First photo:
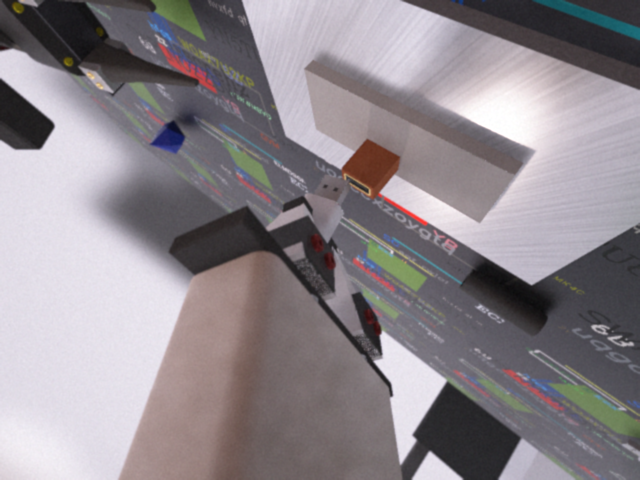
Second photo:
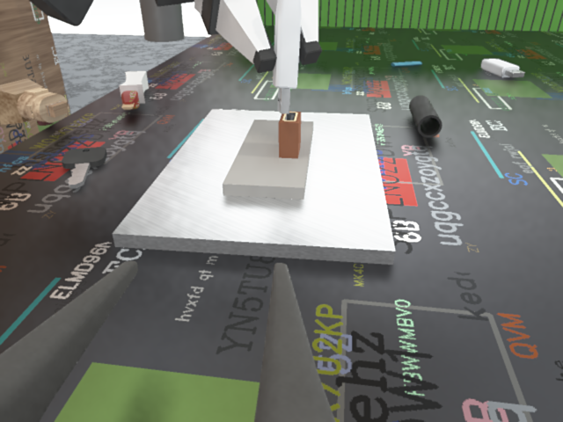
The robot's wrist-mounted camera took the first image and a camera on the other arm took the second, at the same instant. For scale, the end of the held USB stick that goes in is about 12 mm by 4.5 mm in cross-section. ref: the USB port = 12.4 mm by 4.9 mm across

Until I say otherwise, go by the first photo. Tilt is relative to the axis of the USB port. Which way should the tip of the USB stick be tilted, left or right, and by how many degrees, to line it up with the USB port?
Right, 10 degrees

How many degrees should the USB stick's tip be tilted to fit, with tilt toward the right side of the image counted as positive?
10°

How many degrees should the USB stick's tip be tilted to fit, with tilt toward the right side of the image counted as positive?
10°

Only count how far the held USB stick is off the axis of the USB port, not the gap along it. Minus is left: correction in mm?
7 mm

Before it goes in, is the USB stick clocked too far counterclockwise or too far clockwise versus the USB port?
counterclockwise

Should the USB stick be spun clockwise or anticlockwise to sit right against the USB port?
clockwise

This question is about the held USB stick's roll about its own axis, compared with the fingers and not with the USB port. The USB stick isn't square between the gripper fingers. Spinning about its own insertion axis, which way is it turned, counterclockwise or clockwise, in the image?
clockwise

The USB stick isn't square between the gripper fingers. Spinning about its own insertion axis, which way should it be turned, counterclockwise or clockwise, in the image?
counterclockwise

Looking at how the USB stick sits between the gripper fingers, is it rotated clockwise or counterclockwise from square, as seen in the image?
Clockwise
